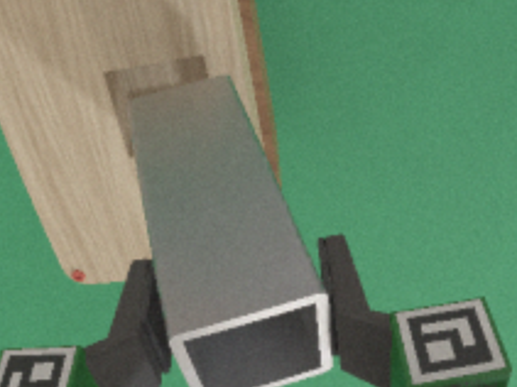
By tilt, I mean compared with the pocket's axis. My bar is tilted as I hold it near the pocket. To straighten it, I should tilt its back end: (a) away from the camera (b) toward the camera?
b
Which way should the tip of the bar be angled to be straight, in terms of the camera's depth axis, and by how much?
Away from the camera, 3°
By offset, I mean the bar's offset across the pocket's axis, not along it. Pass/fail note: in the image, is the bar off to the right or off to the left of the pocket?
Off to the right
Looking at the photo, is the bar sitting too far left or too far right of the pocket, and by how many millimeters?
Too far right, 8 mm
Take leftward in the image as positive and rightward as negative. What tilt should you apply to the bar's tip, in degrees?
-15°
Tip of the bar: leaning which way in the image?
Left
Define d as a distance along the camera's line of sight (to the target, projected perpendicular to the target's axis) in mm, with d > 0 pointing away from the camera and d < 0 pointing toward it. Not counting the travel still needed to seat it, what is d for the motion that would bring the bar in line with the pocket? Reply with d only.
4
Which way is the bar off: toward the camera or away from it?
Toward the camera, 4 mm.
